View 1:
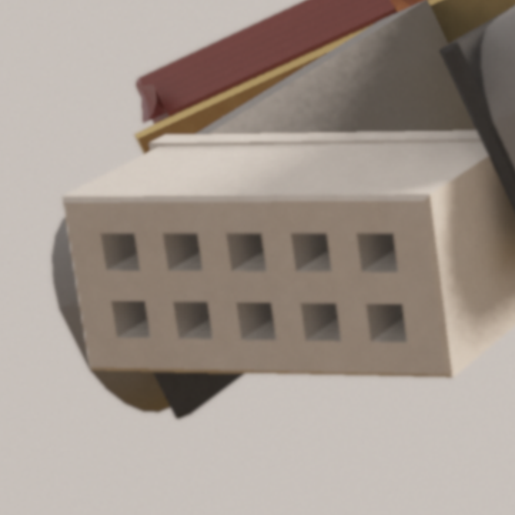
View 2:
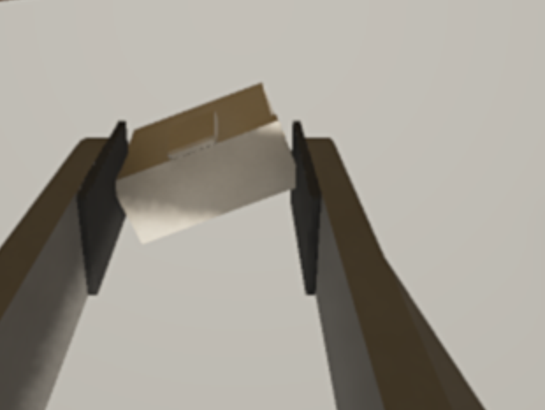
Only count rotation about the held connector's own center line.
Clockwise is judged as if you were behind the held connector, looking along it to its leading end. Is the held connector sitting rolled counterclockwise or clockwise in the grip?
Counterclockwise
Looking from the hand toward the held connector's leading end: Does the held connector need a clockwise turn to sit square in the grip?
Yes
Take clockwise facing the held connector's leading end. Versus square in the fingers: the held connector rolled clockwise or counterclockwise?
Clockwise
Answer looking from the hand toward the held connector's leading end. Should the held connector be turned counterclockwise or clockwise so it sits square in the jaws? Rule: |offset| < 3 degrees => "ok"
Clockwise
